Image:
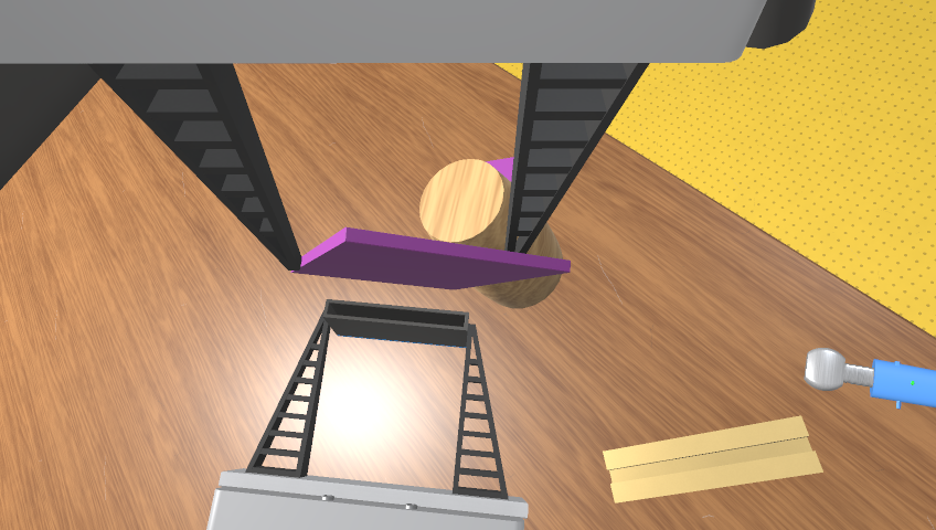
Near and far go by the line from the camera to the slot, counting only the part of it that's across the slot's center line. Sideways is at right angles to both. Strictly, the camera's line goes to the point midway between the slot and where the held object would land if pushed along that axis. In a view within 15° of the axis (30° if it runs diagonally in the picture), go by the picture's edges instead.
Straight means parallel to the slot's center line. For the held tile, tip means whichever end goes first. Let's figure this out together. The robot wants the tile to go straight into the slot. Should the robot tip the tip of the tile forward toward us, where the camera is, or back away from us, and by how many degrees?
Forward toward us, 25 degrees.

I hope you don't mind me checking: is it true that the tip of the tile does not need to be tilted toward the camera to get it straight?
No

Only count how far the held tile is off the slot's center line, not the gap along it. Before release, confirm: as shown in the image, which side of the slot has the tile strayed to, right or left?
Left

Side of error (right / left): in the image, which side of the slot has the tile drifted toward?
Left

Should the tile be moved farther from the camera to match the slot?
Yes

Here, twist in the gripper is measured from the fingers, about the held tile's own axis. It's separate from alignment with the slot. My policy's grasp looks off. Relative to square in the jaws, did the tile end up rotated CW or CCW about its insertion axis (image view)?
CW

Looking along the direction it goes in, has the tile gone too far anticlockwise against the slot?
Yes

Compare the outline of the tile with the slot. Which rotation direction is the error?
Counterclockwise

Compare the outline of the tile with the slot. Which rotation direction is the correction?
Clockwise

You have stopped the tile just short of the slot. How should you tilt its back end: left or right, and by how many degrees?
Left, 19°

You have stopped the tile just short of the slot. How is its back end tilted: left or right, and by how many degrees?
Right, 19°
